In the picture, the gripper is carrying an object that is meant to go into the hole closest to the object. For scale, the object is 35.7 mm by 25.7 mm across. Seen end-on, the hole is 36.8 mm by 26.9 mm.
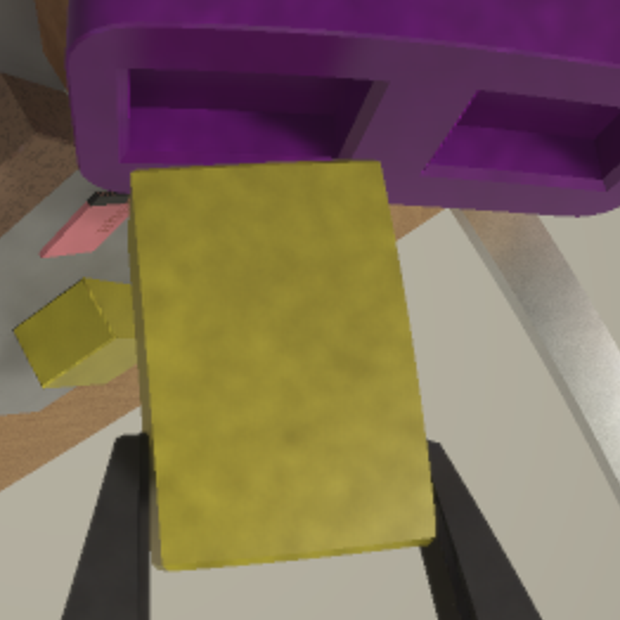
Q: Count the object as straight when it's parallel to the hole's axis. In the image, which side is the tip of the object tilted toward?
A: Left
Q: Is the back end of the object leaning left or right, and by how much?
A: Right, 6°
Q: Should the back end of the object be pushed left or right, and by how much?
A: Left, 6°
